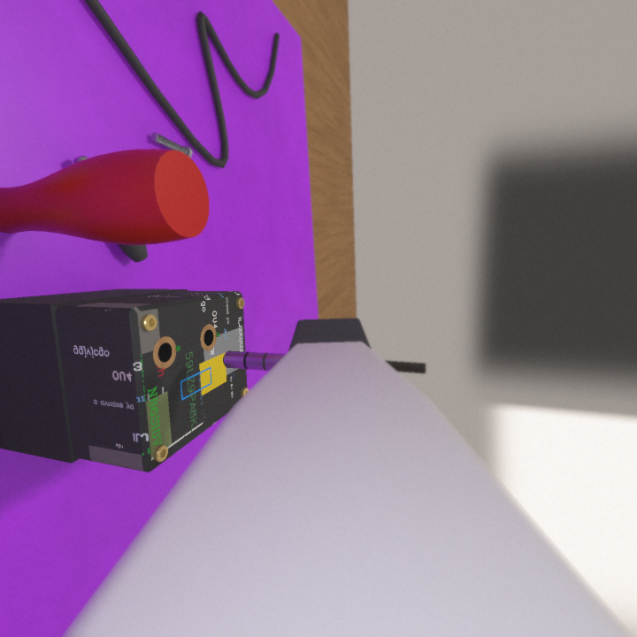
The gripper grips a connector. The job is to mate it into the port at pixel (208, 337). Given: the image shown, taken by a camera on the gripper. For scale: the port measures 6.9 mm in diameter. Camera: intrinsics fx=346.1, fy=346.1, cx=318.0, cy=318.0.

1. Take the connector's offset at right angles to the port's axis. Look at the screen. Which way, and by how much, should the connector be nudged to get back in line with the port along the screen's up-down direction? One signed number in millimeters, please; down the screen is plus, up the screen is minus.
-8.0 mm
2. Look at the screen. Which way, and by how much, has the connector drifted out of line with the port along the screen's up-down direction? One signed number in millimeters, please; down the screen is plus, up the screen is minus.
+8.0 mm
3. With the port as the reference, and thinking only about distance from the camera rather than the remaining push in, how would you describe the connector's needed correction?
Further from the camera
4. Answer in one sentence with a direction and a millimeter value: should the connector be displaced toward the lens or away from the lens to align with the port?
It should be displaced 9.3 mm away from the lens.
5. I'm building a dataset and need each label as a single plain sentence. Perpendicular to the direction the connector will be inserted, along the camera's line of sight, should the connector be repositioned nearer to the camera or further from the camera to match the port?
It should be repositioned further from the camera.
